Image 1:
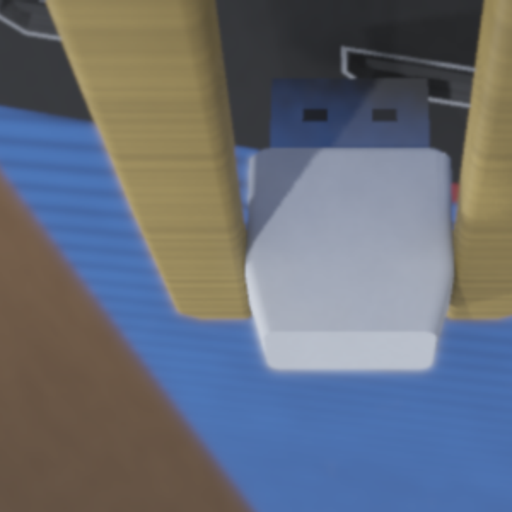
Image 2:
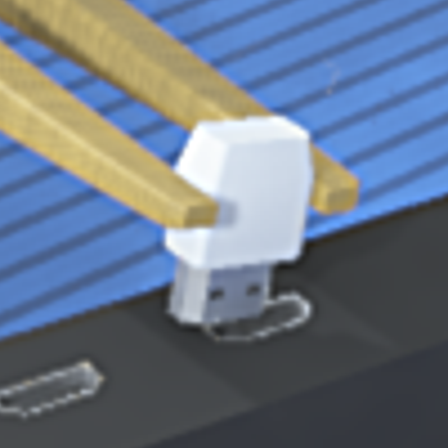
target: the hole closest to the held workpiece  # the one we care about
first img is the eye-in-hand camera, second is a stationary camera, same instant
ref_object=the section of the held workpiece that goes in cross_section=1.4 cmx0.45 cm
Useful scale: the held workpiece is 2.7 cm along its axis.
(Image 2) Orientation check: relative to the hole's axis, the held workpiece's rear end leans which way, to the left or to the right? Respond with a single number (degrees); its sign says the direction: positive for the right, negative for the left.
7

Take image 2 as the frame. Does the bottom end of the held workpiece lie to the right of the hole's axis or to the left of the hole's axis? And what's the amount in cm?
left, 0.5 cm

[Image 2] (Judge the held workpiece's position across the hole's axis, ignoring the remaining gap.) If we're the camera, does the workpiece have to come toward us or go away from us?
away from us

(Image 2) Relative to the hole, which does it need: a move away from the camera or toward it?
away

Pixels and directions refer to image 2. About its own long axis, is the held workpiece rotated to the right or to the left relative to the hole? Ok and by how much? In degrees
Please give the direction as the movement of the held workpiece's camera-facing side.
0°

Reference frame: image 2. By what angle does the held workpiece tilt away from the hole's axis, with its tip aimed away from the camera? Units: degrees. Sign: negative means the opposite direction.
-10

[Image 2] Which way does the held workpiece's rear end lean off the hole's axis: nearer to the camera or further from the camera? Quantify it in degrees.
further, 10°
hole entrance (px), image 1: (423, 79)
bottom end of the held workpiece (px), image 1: (349, 92)
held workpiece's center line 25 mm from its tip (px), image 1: (349, 334)
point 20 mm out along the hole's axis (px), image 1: (383, 271)
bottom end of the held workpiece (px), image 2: (220, 314)
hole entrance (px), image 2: (260, 320)
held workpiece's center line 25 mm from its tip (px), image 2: (251, 141)
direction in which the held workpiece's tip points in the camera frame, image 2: [-0.14, 0.93, 0.35]
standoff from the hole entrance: 0.3 cm
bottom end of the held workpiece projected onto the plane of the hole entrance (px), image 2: (219, 332)
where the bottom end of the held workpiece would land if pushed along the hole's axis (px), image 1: (355, 66)

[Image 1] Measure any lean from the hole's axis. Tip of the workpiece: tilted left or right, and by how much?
Left by 11°

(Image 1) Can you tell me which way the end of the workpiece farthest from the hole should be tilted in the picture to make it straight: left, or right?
Left
